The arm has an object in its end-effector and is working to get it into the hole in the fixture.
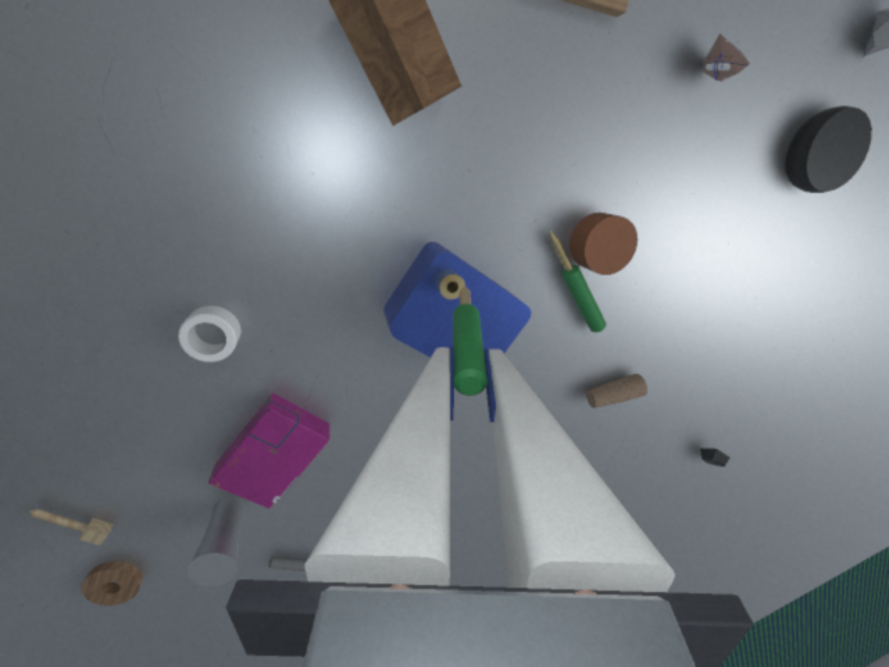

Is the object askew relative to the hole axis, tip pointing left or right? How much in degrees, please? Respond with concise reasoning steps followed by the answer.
Tip at [464, 286]
50 mm back along its center line: [467, 334]
If it were straight, that would be at [496, 317]
The difference has a component of 27.6 px left
At about 2.2 px/mm, that's 27.6 / 2.2 = 12.5 mm
Its back end leans asin(12.5 / 50) = 14° that way, so its tip points right
Answer: 14° right

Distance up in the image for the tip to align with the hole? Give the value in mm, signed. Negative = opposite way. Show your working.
Tip at [464, 286], hole at [452, 287]
Gap along the axis ≈ 4.8 mm
Pushed straight in, it lands at [461, 283]
Its miss has a component of 2.8 px up in the image
Scale that way ≈ 1.77 px/mm
Offset = 2.8 / 1.77 = 1.6 mm
Answer: -1.6

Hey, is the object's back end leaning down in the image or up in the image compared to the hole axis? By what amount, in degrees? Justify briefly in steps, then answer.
Tip at [464, 286]
50 mm back along its center line: [467, 334]
If it were straight, that would be at [496, 317]
The difference has a component of 15.5 px down in the image
At about 2.14 px/mm, that's 15.5 / 2.14 = 7.2 mm
Its back end leans asin(7.2 / 50) = 8° that way, so its tip points up in the image
Answer: 8° down
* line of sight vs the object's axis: 25°
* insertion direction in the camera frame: [-0.24, -0.37, 0.90]
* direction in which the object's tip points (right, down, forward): [0.01, -0.51, 0.86]
